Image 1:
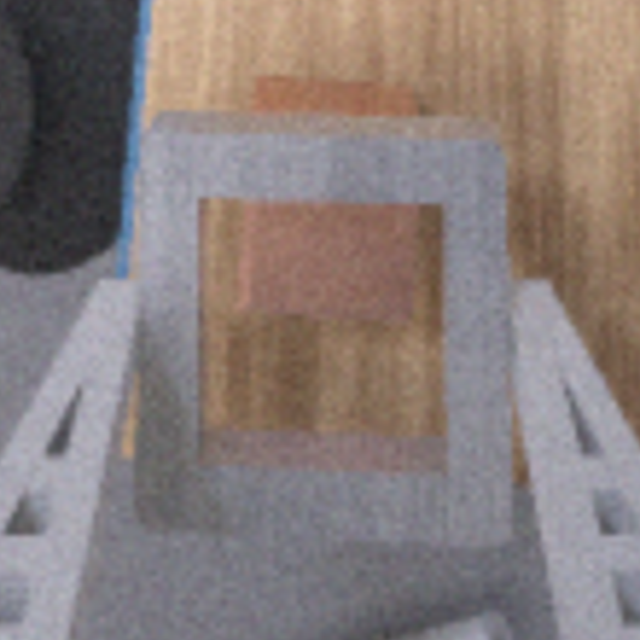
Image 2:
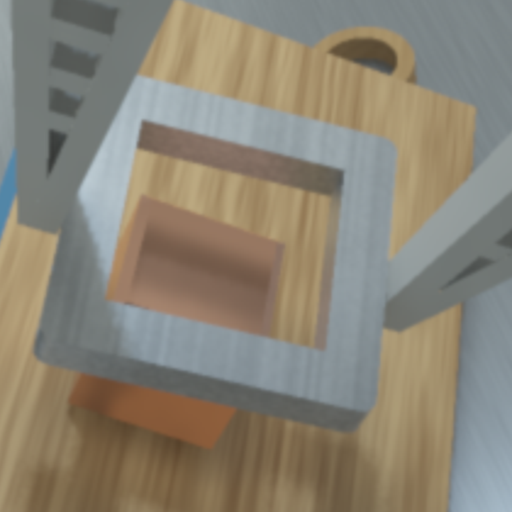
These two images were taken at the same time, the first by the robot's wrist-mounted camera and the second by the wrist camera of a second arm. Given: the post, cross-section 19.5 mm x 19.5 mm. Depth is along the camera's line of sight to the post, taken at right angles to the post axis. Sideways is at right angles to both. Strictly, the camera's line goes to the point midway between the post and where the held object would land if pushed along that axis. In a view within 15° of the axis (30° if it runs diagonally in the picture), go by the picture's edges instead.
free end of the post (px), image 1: (330, 223)
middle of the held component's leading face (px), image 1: (325, 303)
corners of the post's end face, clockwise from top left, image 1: (261, 135), (408, 145), (401, 312), (249, 302)
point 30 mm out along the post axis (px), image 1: (331, 337)
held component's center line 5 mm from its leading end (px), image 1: (321, 329)
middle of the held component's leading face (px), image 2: (218, 258)
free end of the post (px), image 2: (204, 270)
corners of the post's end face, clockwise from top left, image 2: (153, 198), (277, 241), (258, 345), (126, 301)
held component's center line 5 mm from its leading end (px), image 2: (228, 235)
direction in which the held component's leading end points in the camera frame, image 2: [-0.23, 0.54, 0.81]
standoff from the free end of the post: 9 mm
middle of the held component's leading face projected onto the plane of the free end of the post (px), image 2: (195, 300)
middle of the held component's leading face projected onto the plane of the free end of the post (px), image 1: (325, 271)
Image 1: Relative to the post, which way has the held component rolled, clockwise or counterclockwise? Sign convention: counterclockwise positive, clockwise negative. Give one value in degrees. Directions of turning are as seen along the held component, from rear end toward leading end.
+4
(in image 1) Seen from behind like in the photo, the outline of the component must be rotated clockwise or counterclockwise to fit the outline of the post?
clockwise
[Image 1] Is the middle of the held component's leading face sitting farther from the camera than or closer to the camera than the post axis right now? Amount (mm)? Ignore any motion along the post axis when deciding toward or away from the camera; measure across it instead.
farther, 5 mm
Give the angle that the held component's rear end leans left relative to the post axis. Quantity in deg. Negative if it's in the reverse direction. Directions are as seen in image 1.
+4
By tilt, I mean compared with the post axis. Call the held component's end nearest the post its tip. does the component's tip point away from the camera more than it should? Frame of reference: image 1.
no
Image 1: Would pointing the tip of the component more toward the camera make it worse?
Yes
